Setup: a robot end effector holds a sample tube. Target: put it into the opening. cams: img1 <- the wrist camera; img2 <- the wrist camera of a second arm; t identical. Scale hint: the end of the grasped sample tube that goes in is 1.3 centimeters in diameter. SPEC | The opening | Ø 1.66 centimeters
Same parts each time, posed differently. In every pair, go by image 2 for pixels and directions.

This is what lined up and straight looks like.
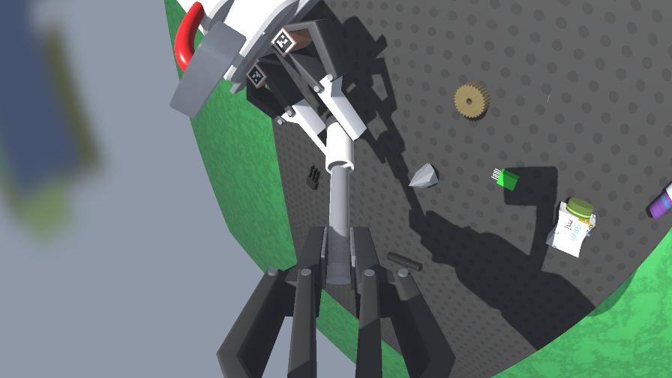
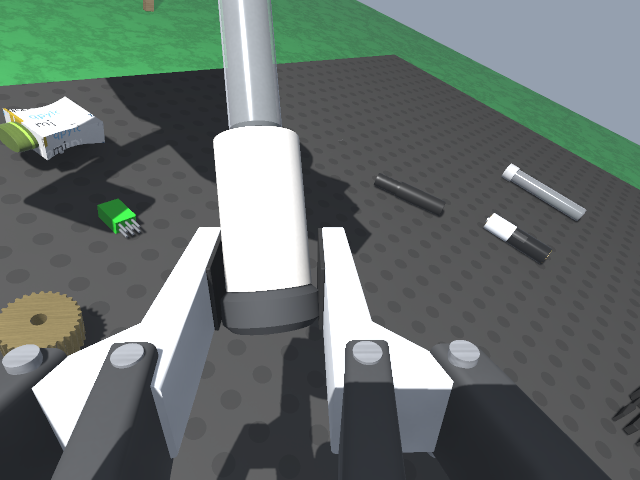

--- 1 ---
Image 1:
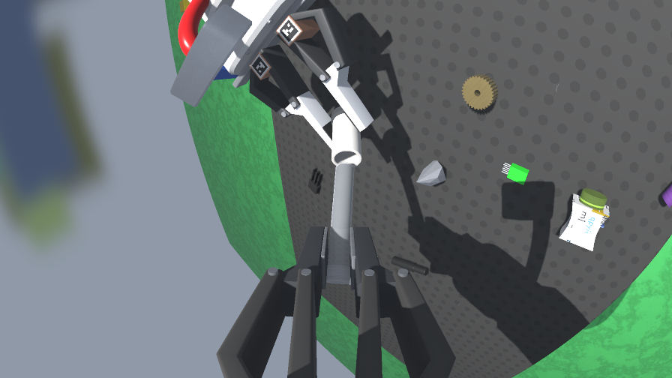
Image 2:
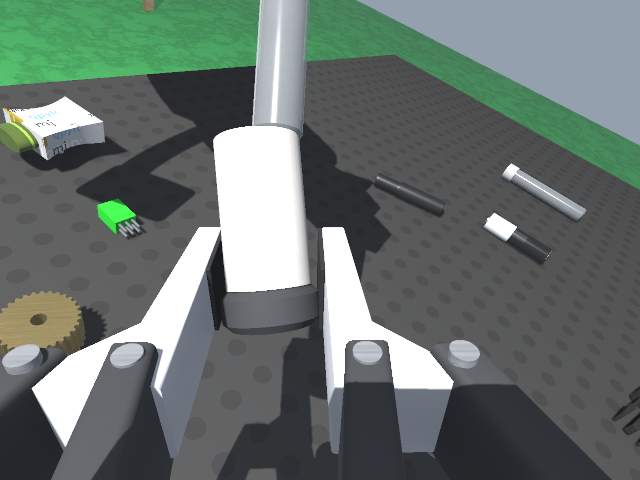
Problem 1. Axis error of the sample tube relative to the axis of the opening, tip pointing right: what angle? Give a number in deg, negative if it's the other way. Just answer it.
-8.2

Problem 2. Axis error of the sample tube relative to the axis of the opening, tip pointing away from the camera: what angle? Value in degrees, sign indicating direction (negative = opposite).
-2.2

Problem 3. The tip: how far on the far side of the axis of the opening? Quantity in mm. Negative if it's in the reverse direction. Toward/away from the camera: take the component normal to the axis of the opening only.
+3
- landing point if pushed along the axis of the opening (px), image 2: (277, 141)
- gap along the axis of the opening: 1 mm
